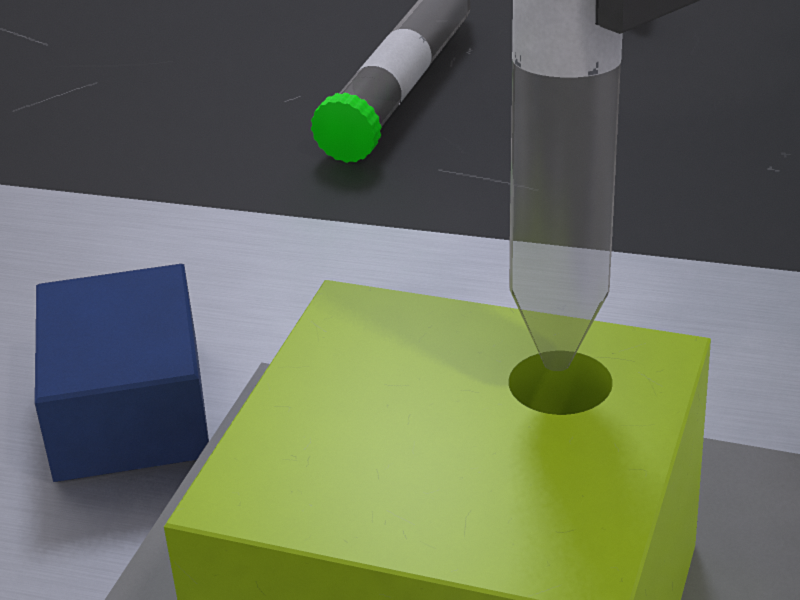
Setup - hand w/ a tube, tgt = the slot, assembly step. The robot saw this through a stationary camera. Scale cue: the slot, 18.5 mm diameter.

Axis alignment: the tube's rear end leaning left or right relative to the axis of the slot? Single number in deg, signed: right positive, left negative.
+1
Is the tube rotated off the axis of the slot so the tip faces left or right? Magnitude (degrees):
left, 1°
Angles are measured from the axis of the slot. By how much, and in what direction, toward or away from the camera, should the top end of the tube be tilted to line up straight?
7° toward the camera
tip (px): [556, 364]
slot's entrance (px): [560, 381]
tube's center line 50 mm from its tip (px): [565, 99]
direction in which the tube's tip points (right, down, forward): [0.02, 0.88, 0.47]
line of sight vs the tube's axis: 60°
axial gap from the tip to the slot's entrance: 3 mm
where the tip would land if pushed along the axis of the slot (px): [556, 379]
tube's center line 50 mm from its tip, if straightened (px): [558, 115]
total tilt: 7°
